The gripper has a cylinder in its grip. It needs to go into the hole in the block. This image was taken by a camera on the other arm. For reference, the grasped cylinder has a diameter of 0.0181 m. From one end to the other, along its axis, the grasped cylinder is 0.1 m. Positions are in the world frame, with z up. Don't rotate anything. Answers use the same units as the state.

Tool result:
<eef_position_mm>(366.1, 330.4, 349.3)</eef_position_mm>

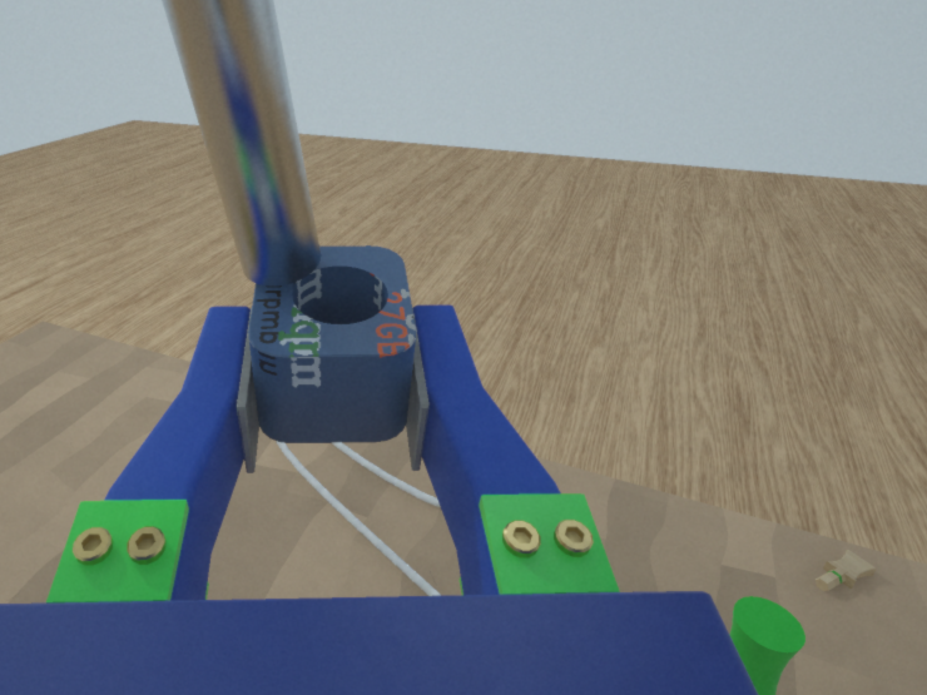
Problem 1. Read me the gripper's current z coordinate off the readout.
349.3
